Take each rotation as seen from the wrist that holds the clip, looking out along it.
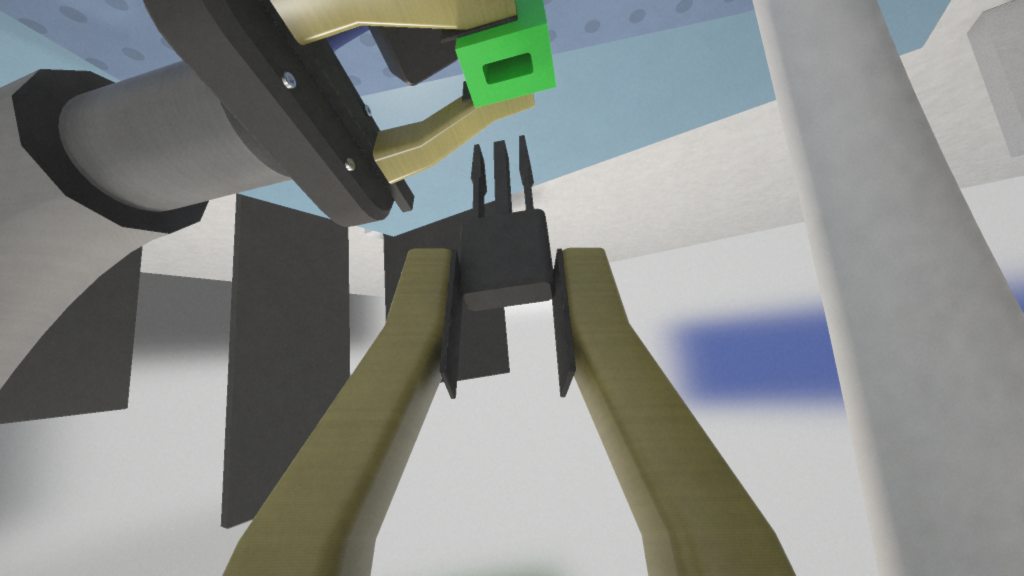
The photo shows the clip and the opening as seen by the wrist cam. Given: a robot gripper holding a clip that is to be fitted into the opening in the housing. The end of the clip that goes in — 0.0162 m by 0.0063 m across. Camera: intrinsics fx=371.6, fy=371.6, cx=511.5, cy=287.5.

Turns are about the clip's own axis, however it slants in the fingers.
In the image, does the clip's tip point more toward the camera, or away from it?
Away
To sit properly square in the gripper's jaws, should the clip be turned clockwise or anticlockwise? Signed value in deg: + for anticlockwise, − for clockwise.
-11
